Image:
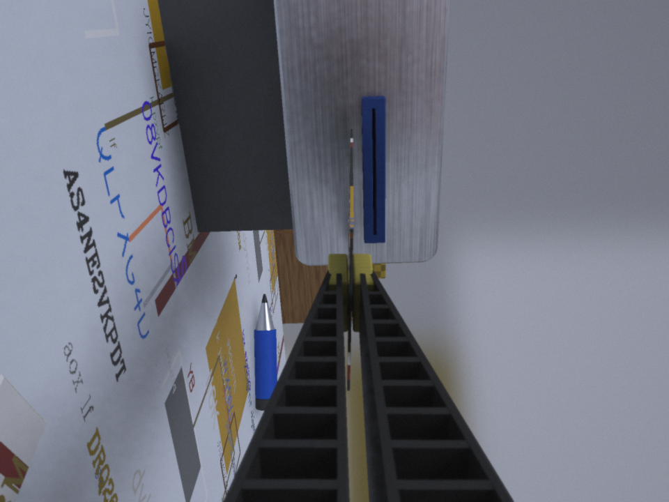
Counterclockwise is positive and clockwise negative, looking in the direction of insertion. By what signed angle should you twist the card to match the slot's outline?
+3°

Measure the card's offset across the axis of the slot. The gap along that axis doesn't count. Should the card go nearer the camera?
Yes

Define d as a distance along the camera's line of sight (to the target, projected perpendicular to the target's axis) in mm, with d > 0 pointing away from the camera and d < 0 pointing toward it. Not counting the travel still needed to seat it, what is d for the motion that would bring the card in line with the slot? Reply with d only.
-5.7

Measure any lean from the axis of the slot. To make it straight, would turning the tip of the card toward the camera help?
No

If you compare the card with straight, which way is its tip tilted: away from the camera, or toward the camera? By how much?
Toward the camera, 2 degrees

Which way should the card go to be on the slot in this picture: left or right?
right
